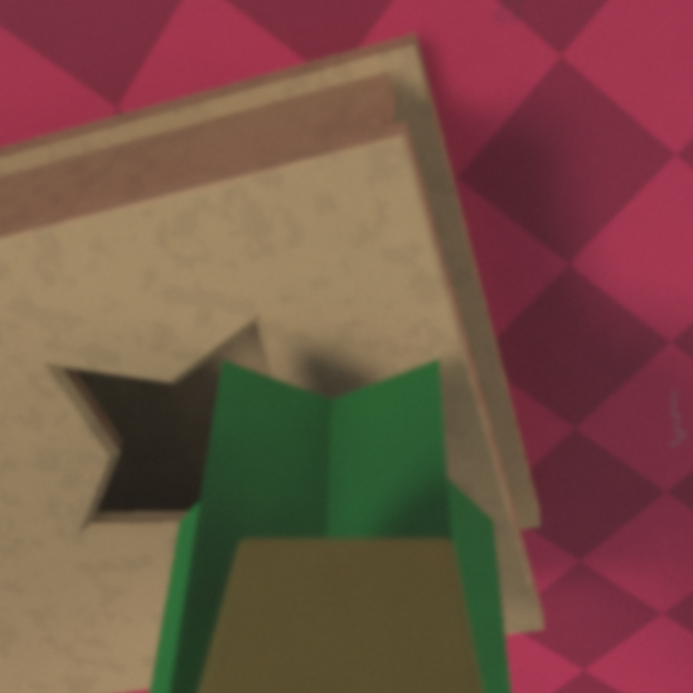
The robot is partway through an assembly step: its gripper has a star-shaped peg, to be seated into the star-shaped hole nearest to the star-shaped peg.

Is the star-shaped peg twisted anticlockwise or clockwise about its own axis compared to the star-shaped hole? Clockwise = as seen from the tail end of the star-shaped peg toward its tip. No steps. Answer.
clockwise
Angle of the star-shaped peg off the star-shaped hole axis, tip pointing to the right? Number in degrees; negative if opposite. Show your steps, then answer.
Tip at [335, 473]
10 mm back along its center line: [333, 528]
If it were straight, that would be at [327, 532]
The difference has a component of 5.0 px to the right
At about 9.3 px/mm, that's 5.0 / 9.3 = 0.5 mm
Its tail end leans asin(0.5 / 10) = 3° that way, so its tip points to the left
=> -3
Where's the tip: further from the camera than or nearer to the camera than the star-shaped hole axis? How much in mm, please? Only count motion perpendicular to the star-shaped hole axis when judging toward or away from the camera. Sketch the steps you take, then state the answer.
Tip at [335, 473], star-shaped hole at [210, 463]
Gap along the axis ≈ 8.2 mm
Pushed straight in, it lands at [341, 428]
Its miss has a component of 61.1 px nearer to the camera
Scale that way ≈ 6.55 px/mm
Offset = 61.1 / 6.55 = 9.3 mm
=> 9.3 mm nearer
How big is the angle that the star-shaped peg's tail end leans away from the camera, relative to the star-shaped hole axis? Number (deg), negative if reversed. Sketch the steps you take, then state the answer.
Tip at [335, 473]
10 mm back along its center line: [333, 528]
If it were straight, that would be at [327, 532]
The difference has a component of 4.8 px nearer to the camera
At about 6.89 px/mm, that's 4.8 / 6.89 = 0.7 mm
Its tail end leans asin(0.7 / 10) = 4° that way, so its tip points further from the camera
=> -4
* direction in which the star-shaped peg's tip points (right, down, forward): [-0.01, -0.70, 0.71]
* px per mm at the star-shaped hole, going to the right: 8.3
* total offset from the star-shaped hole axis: 17.2 mm
